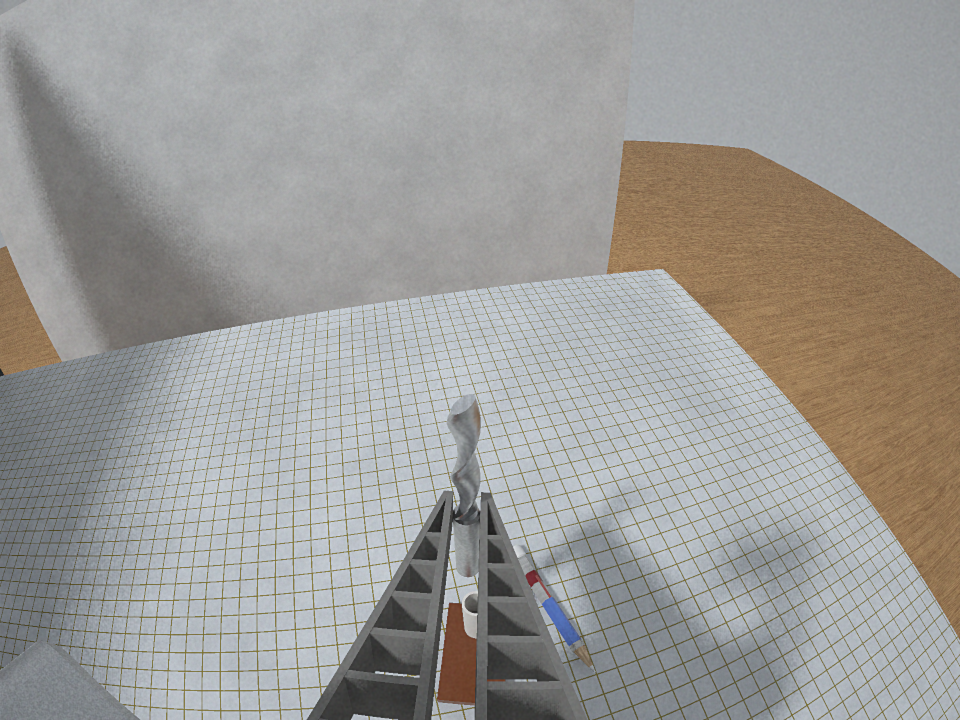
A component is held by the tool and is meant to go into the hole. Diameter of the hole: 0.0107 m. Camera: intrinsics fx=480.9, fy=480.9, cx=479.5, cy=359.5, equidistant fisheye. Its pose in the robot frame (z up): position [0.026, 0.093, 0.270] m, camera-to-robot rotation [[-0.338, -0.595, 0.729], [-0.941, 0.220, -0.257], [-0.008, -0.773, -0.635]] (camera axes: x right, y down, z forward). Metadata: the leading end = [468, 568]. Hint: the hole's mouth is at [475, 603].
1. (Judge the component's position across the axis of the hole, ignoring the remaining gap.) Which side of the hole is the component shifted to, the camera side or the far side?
The far side, 7 mm.

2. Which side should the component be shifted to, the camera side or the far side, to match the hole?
The camera side, 7 mm.

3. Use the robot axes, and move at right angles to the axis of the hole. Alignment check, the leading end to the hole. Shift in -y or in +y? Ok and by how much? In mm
1 mm -y

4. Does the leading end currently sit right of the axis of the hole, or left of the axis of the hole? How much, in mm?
3 mm left

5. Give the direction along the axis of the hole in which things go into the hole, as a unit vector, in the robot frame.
[0.00, 0.00, -1.00]

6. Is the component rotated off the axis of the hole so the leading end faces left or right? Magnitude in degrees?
0.8° left

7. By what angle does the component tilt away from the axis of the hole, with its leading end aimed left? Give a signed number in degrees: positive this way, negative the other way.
0.8

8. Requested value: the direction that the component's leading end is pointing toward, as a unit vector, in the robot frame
[-0.03, 0.02, -1.00]

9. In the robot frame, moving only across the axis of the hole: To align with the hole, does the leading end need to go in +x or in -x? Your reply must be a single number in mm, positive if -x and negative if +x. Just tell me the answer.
7

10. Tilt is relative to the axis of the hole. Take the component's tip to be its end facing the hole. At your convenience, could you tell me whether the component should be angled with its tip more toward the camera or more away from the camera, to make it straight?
Away

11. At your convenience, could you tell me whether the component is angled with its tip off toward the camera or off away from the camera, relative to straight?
Toward
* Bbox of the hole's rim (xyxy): [464, 593, 486, 613]
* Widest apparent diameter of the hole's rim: 22 px
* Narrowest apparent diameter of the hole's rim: 20 px
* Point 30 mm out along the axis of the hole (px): [474, 578]
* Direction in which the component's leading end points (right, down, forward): [0.00, 0.80, 0.61]
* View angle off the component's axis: 27.9°
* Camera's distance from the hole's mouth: 24.0 cm
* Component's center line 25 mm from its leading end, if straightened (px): [466, 541]
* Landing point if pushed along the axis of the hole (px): [469, 591]
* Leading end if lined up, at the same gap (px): [474, 581]
